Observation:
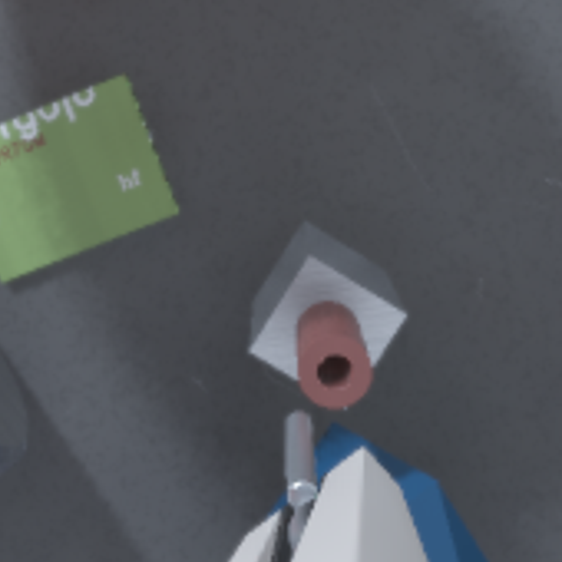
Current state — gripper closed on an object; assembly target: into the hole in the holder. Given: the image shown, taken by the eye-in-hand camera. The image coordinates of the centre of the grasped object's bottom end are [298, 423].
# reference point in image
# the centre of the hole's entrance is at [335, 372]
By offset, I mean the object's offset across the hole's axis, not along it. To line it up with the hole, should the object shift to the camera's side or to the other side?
the camera's side

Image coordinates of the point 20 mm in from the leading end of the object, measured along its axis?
[302, 484]

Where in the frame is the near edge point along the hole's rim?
[333, 355]

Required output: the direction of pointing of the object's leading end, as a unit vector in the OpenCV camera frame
[-0.09, -0.22, 0.97]

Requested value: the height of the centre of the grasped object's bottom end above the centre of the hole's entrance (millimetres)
2.2

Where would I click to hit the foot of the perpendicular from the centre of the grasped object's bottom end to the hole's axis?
[336, 377]

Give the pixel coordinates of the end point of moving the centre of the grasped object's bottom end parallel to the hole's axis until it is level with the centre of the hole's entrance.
[297, 417]
